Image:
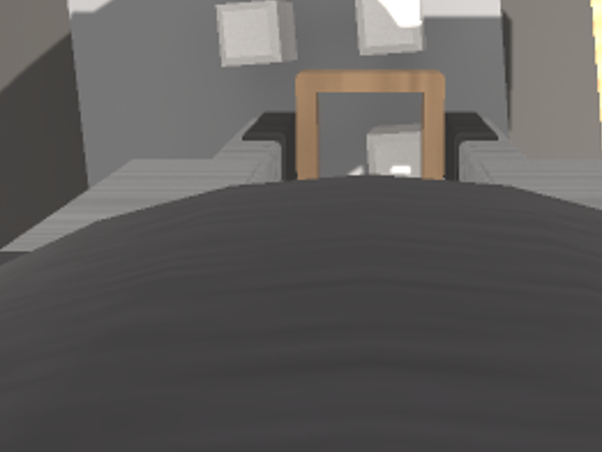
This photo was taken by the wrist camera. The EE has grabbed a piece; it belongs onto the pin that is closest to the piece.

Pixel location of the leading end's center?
x=370, y=138
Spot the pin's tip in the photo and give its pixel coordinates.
x=398, y=165
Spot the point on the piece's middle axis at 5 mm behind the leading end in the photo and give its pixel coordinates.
x=370, y=143
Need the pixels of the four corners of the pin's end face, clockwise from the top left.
x=373, y=144, x=420, y=141, x=423, y=187, x=377, y=189
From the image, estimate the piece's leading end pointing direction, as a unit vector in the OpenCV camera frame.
[0.00, -0.14, 0.99]
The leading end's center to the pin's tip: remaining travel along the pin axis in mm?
Hard to tell from nearly end-on: about 0 to 16 mm. A side view would settle it.
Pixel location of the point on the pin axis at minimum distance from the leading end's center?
x=394, y=175
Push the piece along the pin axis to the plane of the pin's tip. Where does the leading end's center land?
x=376, y=131
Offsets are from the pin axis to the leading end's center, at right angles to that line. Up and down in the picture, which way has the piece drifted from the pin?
Up
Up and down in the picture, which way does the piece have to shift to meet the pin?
Down
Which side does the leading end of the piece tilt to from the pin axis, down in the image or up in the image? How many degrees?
up, 3°
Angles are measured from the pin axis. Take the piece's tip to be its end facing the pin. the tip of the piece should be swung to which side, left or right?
right
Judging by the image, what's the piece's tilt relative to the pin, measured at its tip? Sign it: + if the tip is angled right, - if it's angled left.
-7°
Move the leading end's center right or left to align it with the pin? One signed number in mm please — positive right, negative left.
5
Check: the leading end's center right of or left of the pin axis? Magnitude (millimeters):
left, 5 mm
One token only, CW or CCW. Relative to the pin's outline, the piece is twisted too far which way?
CW
